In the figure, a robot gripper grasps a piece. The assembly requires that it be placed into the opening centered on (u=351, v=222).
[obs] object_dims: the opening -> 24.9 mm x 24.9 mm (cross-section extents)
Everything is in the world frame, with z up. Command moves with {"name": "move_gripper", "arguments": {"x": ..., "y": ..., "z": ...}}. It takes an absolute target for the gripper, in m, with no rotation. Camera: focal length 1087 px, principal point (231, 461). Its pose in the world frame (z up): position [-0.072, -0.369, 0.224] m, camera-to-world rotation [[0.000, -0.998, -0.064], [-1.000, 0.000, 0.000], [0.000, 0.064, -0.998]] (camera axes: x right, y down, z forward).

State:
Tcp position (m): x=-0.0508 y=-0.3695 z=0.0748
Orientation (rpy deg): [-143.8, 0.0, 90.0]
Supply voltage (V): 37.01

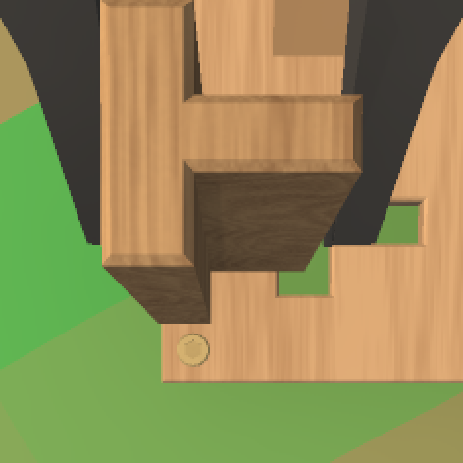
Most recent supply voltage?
37.01 V
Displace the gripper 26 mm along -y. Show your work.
Now at x=-0.0508 y=-0.3695 z=0.0748
Move by x=0.0000 y=-0.0260 z=0.0000
x: -0.0508 + 0.0000 = -0.0508
y: -0.3695 - 0.0260 = -0.3955
z: 0.0748 + 0.0000 = 0.0748
So: {"name": "move_gripper", "arguments": {"x": -0.0508, "y": -0.3955, "z": 0.0748}}
